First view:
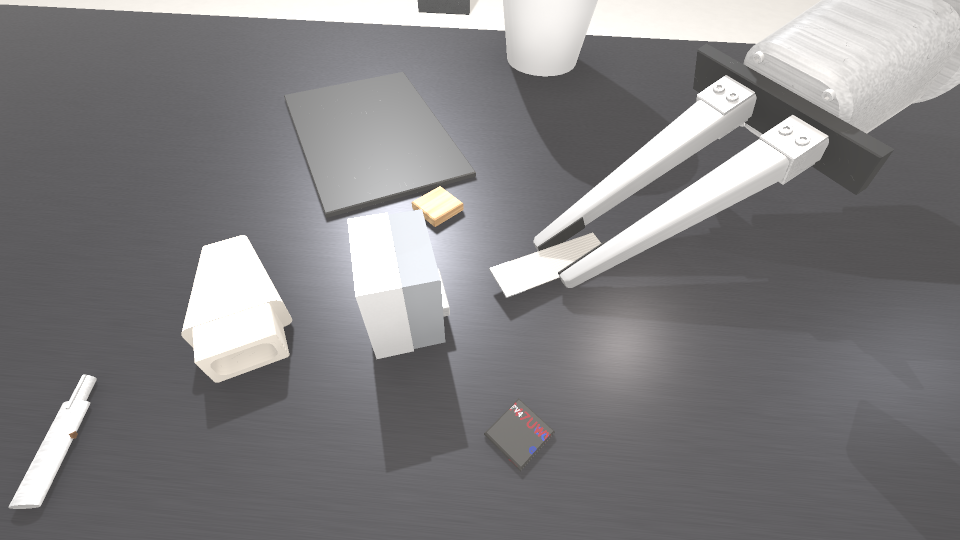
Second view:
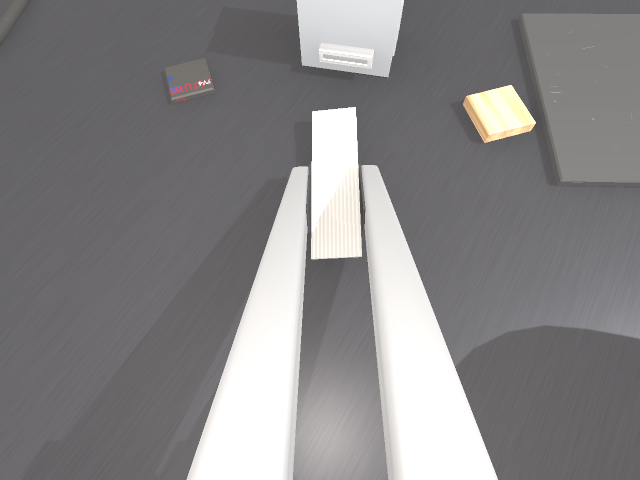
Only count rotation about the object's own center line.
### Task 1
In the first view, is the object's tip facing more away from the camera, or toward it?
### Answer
Toward
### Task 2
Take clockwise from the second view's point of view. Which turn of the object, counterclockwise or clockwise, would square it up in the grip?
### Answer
Clockwise
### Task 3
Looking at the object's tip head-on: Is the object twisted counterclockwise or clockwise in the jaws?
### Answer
Clockwise
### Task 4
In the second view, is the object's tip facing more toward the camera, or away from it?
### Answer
Away
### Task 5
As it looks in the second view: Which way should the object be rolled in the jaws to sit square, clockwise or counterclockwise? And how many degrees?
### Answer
Clockwise, 6 degrees
